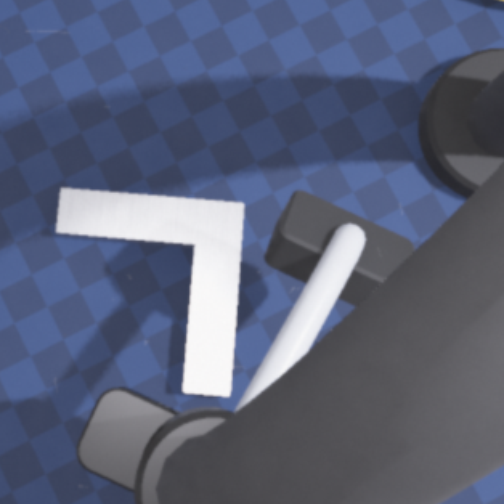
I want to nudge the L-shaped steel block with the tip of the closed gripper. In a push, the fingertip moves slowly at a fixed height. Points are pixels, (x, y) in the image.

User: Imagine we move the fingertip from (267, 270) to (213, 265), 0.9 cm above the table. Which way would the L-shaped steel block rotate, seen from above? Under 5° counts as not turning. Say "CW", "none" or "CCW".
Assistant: none
